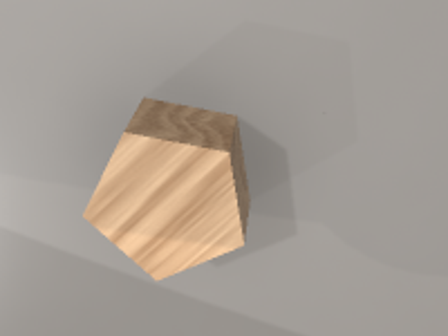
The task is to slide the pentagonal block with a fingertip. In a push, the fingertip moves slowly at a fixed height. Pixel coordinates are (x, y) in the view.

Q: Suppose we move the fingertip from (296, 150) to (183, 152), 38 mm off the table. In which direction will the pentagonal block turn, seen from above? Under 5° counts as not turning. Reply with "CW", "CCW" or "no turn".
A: CCW
